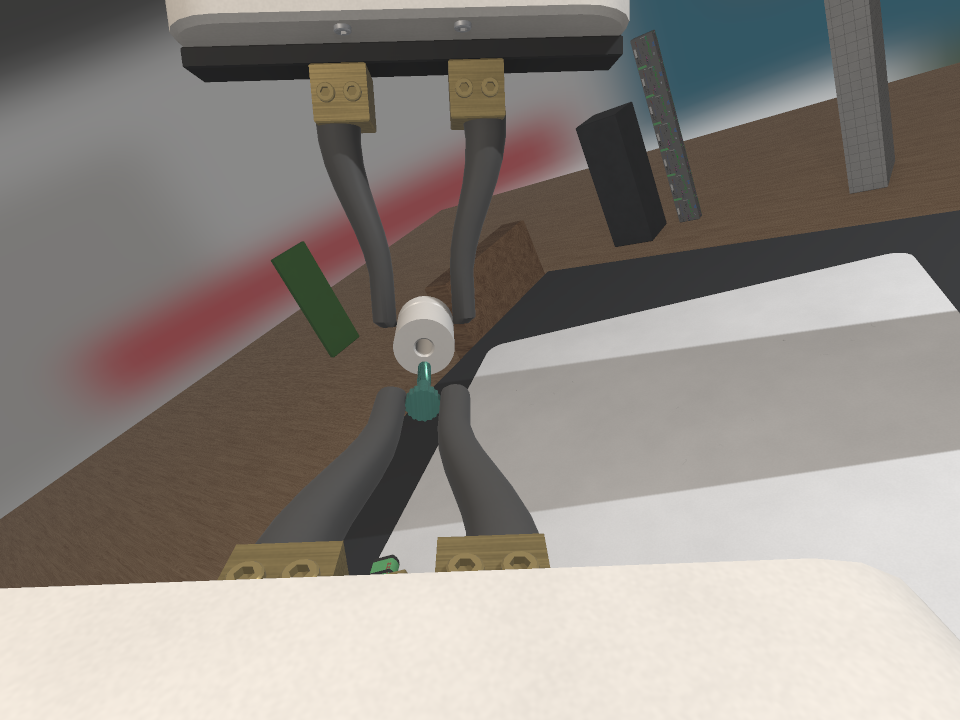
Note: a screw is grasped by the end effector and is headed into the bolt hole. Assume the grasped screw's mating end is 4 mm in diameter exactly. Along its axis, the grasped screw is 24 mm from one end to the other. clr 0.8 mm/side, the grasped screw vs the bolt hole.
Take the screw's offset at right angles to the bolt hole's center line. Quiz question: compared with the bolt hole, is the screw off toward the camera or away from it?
Away from it

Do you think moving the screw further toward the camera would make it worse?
No

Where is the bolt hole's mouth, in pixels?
(424, 347)

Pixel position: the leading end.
(424, 366)

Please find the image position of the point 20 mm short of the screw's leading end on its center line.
(423, 398)

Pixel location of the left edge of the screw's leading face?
(417, 366)

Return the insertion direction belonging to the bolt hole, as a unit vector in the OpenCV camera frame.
[-0.07, -0.42, 0.90]

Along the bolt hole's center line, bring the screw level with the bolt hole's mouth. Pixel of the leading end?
(425, 351)

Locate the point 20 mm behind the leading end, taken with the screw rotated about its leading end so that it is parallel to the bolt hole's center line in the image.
(422, 398)

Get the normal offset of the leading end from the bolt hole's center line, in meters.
0.001 m
